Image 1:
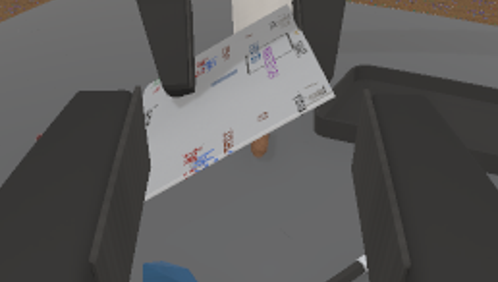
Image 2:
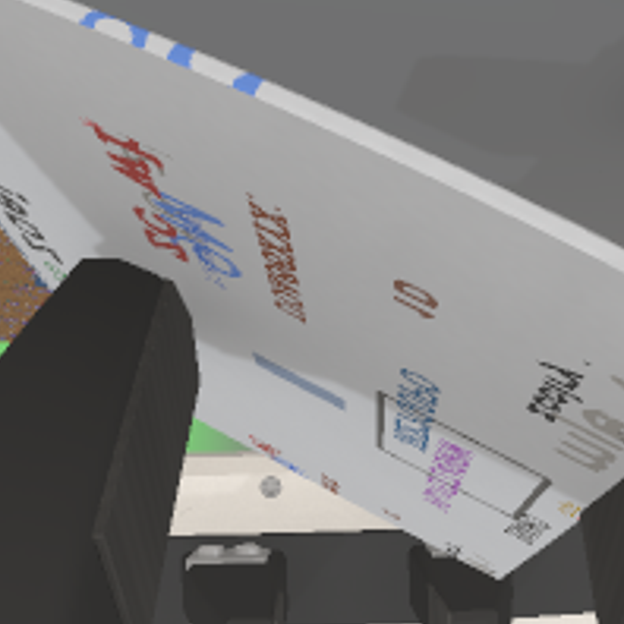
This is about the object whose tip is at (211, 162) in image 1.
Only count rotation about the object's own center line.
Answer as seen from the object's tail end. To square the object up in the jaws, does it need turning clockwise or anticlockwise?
Anticlockwise
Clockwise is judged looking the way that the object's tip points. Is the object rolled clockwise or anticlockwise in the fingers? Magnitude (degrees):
Clockwise, 28°
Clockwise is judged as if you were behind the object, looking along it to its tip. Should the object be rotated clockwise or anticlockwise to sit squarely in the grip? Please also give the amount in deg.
Anticlockwise, 28°
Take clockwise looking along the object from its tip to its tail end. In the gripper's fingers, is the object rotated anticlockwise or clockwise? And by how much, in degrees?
Anticlockwise, 28°
